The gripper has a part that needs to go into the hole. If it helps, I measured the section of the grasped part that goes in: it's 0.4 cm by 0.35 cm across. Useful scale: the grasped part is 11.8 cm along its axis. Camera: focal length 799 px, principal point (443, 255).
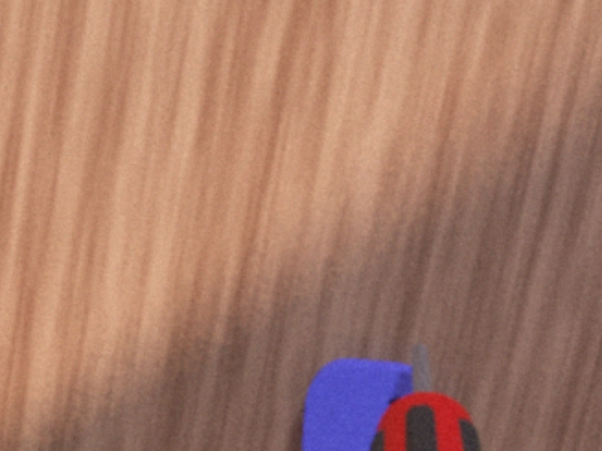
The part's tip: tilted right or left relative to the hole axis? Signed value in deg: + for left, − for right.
1
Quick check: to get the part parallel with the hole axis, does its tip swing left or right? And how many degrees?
Right, 1 deg
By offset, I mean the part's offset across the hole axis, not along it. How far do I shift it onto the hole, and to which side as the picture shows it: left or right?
4 mm to the left
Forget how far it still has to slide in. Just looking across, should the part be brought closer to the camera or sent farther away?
farther away
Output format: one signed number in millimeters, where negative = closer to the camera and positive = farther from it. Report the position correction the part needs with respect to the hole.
14
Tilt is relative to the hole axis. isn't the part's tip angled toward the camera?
yes
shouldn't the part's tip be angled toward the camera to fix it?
no
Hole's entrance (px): (397, 406)
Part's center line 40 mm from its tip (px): (424, 430)
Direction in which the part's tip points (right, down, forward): [-0.05, -0.22, 0.97]
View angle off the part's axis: 20 deg
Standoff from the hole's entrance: 3 mm
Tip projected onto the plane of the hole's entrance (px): (419, 347)
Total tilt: 4 deg
